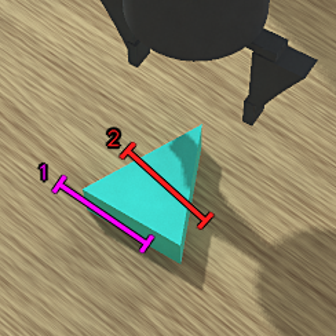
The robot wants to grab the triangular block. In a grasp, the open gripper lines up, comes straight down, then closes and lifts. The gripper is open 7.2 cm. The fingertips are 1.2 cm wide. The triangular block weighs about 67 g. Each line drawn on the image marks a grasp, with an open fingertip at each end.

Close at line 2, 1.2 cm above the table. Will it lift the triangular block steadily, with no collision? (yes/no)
yes
